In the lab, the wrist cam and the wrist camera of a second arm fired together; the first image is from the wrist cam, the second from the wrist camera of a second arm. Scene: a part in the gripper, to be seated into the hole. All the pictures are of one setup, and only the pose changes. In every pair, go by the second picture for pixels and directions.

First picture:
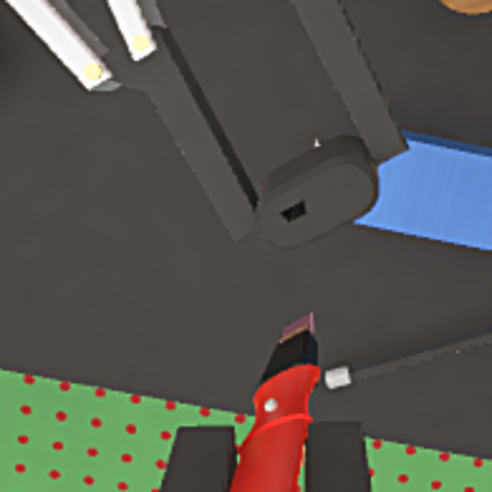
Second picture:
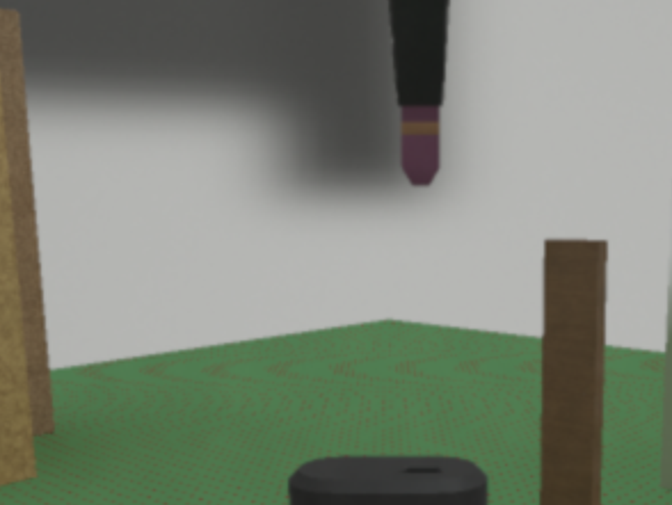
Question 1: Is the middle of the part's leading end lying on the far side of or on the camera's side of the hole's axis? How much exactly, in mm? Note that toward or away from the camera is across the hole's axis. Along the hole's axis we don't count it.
far side, 7.7 mm

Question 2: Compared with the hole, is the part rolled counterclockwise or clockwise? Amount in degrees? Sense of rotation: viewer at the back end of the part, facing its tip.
counterclockwise, 2 degrees

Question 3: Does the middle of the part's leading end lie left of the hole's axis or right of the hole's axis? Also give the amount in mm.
right, 0.1 mm

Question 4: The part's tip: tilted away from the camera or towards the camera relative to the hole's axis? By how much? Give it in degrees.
away, 6 degrees

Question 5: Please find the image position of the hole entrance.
(421, 469)

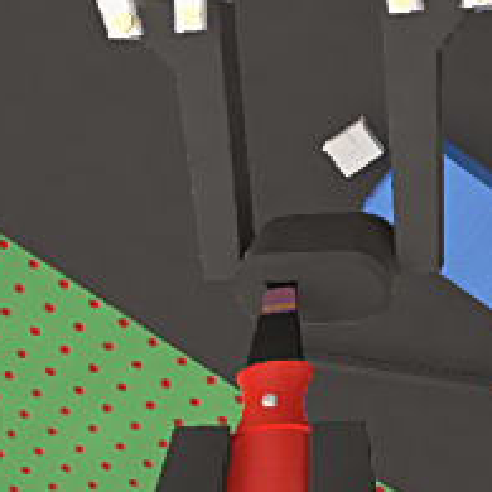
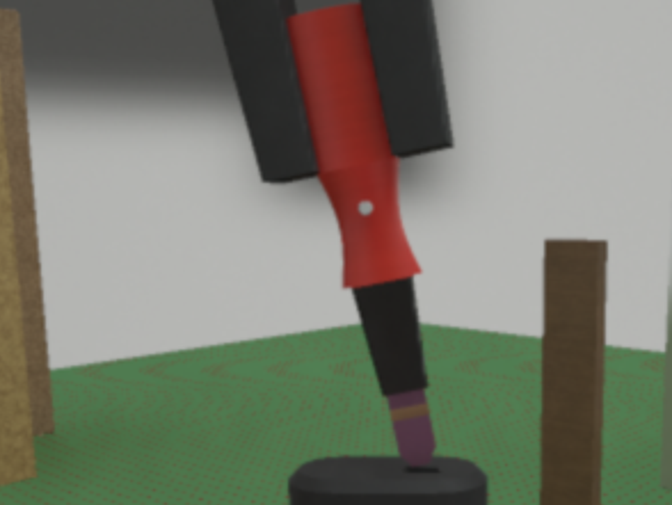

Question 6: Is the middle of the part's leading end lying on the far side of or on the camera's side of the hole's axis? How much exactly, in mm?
camera's side, 0.2 mm

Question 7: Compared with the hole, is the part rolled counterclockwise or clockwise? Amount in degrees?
counterclockwise, 1 degree

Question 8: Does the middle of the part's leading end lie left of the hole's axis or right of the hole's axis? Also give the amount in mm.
left, 0.1 mm

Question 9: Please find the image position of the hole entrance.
(421, 469)

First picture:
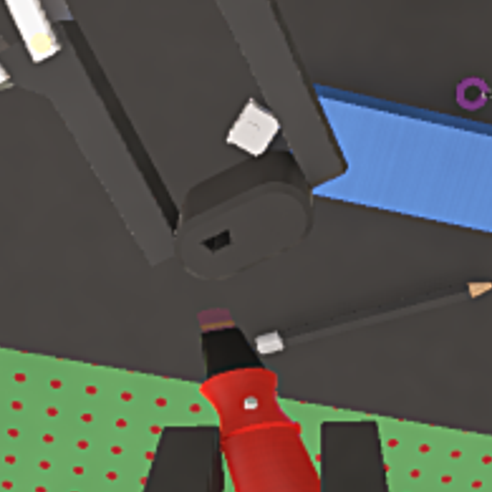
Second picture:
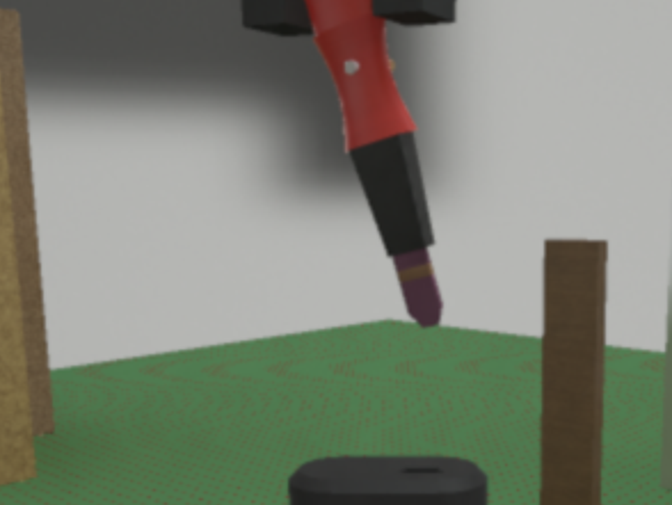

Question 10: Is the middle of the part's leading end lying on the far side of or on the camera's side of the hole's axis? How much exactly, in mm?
far side, 3.0 mm

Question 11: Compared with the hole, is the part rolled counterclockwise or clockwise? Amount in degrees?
clockwise, 26 degrees

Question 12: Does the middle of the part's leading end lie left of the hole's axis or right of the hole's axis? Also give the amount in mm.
right, 2.0 mm

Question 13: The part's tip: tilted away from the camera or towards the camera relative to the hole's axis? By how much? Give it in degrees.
0 degrees

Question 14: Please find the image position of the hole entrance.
(421, 469)

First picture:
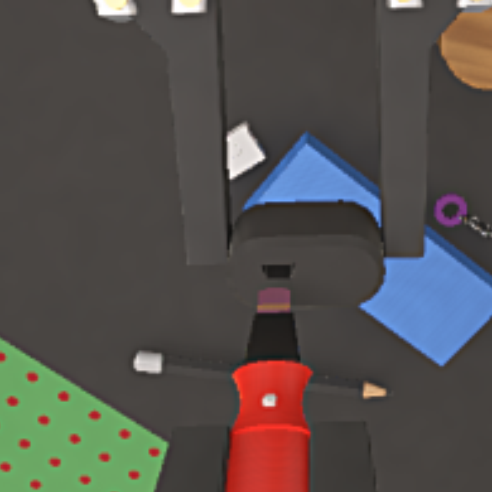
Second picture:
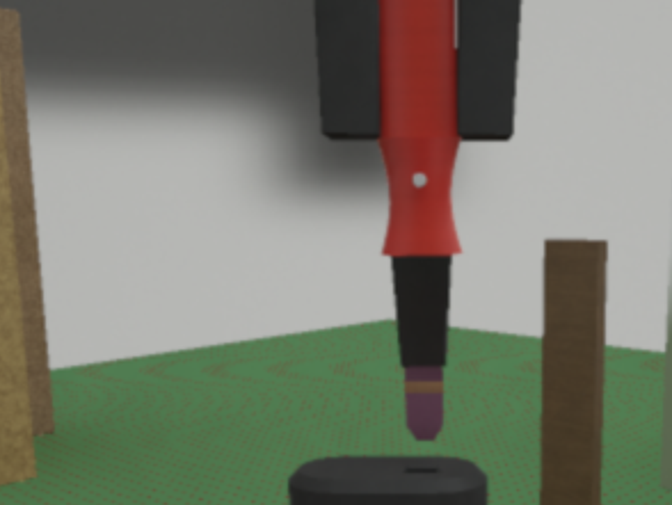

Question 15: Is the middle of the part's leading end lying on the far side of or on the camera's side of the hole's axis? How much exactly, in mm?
far side, 1.9 mm

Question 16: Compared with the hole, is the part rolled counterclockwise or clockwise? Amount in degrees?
0 degrees

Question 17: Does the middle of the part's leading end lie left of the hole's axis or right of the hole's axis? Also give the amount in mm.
right, 0.7 mm

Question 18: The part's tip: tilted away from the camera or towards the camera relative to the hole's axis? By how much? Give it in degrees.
0 degrees

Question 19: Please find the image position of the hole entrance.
(421, 469)

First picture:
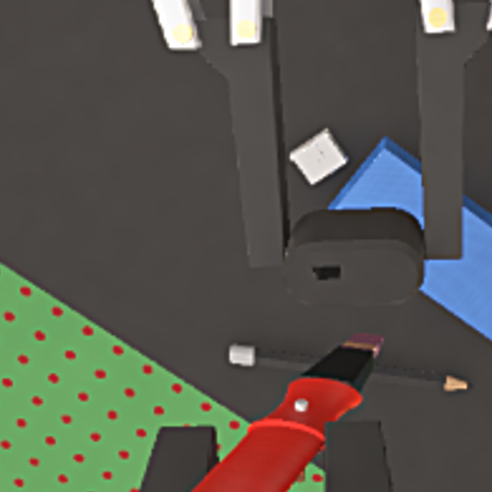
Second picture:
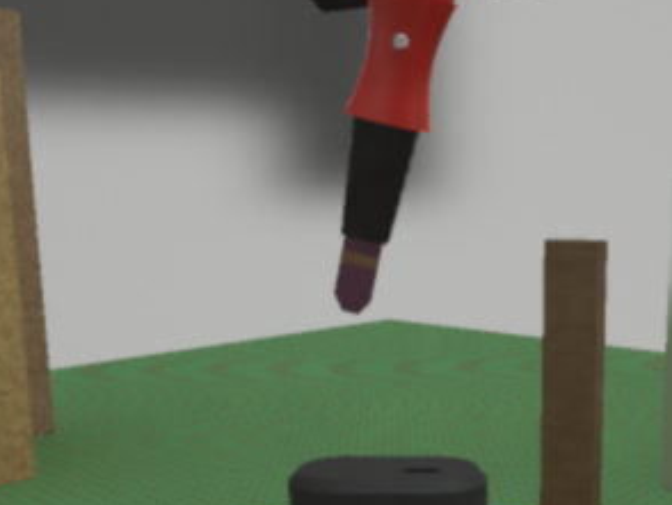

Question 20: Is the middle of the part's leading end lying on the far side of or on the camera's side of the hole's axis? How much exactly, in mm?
far side, 2.6 mm

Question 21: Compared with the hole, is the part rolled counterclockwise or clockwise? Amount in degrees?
clockwise, 3 degrees

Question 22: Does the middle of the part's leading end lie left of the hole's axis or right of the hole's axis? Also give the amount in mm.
left, 11.4 mm

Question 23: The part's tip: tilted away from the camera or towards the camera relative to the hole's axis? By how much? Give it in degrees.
away, 13 degrees

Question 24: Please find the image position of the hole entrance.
(421, 469)

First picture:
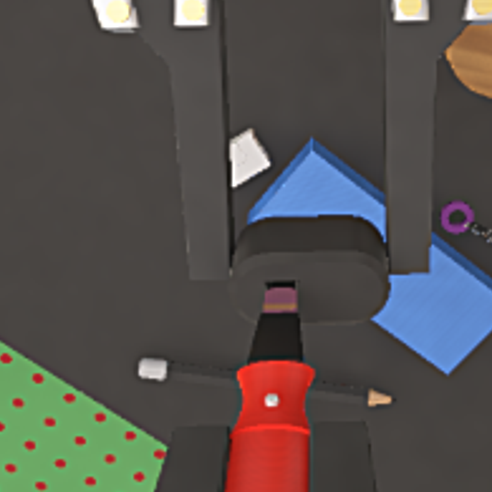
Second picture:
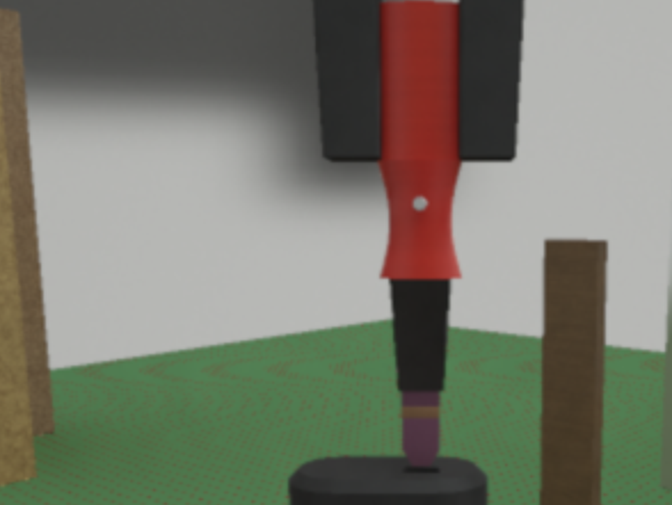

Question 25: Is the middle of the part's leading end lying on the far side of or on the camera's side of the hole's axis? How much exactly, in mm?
0.0 mm

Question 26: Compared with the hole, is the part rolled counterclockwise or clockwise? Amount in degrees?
0 degrees

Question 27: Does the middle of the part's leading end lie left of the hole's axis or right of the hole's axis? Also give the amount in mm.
0.0 mm

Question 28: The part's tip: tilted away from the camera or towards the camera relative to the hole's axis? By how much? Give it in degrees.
0 degrees

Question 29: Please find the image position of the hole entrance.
(421, 469)
